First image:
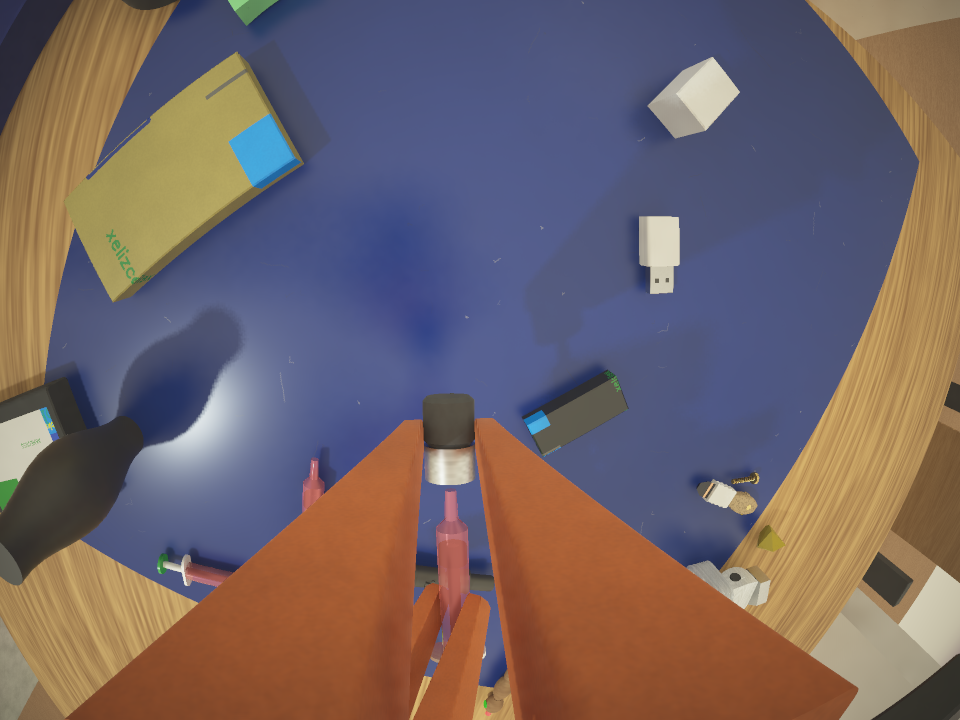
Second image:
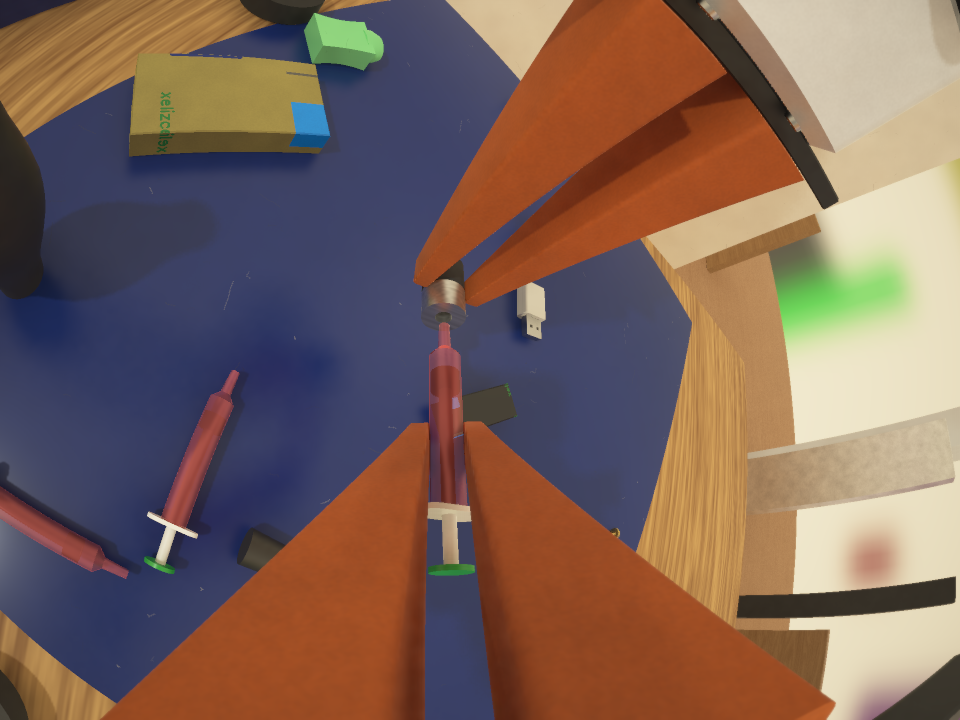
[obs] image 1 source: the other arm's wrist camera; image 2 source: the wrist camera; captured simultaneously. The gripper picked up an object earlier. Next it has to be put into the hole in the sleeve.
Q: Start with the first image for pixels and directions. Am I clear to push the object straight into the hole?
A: Yes. It's lined up and straight, so slide it straight in.

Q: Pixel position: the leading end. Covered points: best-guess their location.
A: [450, 490]

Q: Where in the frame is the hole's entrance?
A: [450, 477]

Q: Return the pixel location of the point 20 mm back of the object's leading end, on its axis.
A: [452, 550]

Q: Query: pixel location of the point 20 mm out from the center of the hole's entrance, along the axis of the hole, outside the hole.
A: [452, 539]

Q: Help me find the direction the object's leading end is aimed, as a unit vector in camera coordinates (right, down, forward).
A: [-0.02, -1.00, -0.05]

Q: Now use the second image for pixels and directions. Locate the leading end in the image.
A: [444, 325]

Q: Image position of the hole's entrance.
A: [443, 317]

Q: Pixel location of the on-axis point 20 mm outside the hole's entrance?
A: [444, 369]

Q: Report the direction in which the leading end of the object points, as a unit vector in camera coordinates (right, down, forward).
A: [-0.06, -0.84, 0.54]

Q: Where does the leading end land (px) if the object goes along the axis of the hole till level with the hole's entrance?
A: [444, 316]

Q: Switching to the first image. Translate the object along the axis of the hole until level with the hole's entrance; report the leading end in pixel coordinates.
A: [450, 477]
